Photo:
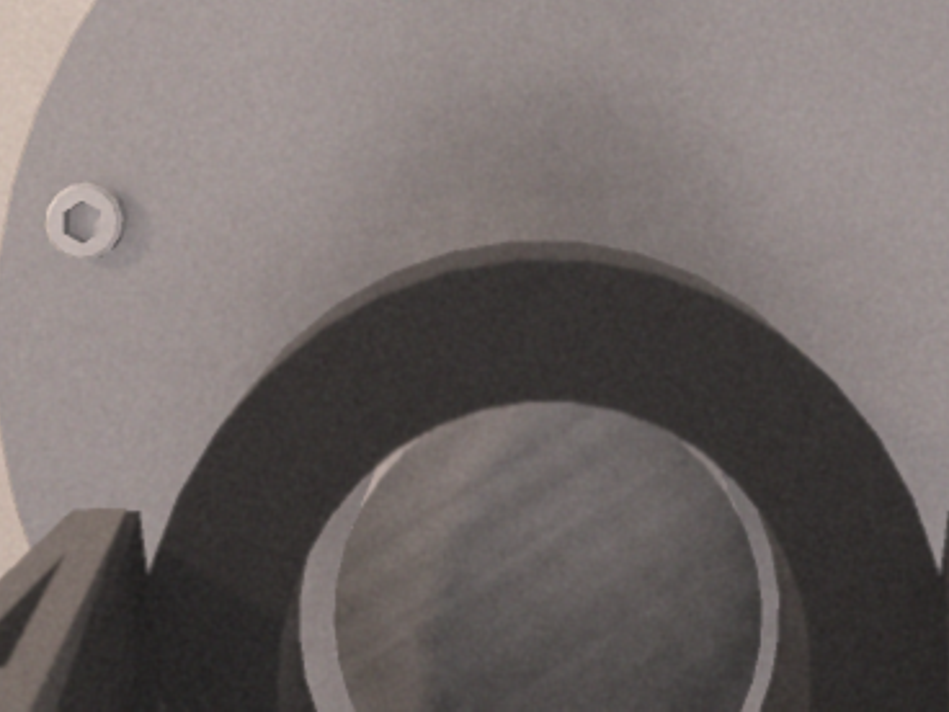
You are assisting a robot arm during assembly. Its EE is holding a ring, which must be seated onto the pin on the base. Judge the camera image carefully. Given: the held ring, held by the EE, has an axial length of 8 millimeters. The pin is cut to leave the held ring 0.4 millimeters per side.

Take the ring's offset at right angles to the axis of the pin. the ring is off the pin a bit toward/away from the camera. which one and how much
toward, 2.5 mm
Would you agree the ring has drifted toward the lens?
Yes
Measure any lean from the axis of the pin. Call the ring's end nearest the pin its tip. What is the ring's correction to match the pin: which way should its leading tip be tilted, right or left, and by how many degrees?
Right, 2.1 degrees
